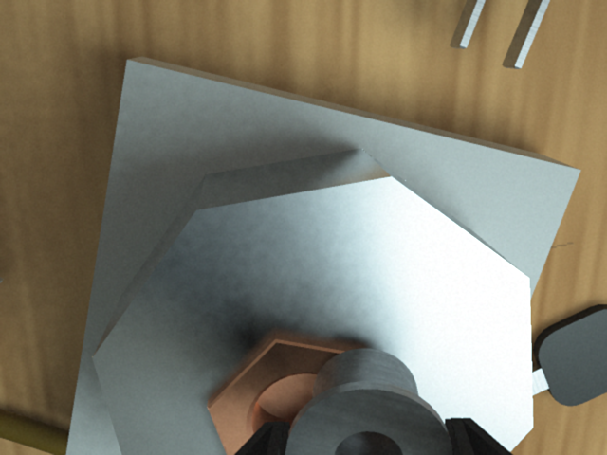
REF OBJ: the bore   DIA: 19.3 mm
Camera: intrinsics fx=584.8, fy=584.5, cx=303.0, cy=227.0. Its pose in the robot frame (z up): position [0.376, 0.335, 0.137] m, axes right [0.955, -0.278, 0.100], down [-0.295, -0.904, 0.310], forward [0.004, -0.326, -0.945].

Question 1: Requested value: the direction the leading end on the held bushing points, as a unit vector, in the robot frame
[0.16, -0.04, -0.99]
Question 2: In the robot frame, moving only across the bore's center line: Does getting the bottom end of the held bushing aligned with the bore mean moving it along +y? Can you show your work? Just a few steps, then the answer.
Move right ≈ -12.0 mm, along [1.00, -0.06, 0.00]
Move to the far side ≈ 3.9 mm, along [-0.06, -1.00, 0.00]
y: -12.0 × -0.06 + 3.9 × -1.0 = -3.2 mm
Answer: No
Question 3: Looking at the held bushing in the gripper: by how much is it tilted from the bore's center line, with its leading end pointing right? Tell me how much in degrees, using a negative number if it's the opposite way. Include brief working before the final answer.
Leading end at (364, 394)
10 mm back along its center line: (366, 429)
If it were straight, that would be at (377, 429)
The difference has a component of 9.9 px left
At about 6.09 px/mm, that's 9.9 / 6.09 = 1.6 mm
Its tail end leans asin(1.6 / 10) = 9° that way, so its leading end points right
Answer: 9
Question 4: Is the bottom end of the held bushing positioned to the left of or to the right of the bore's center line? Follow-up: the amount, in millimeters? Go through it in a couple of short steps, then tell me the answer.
Leading end at (364, 394), bore at (304, 422)
Gap along the axis ≈ 1.7 mm
Pushed straight in, it lands at (363, 388)
Its miss has a component of 65.4 px right
Scale that way ≈ 5.44 px/mm
Offset = 65.4 / 5.44 = 12.0 mm
Answer: Right, 12.0 mm
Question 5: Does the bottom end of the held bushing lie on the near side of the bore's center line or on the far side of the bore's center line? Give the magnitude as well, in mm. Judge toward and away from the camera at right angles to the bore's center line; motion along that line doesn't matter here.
Near side, 3.9 mm
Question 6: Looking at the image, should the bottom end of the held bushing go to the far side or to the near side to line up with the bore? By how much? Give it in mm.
Far side, 3.9 mm
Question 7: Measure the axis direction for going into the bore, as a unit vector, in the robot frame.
[0.00, 0.00, -1.00]
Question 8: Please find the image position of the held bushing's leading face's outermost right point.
(416, 386)
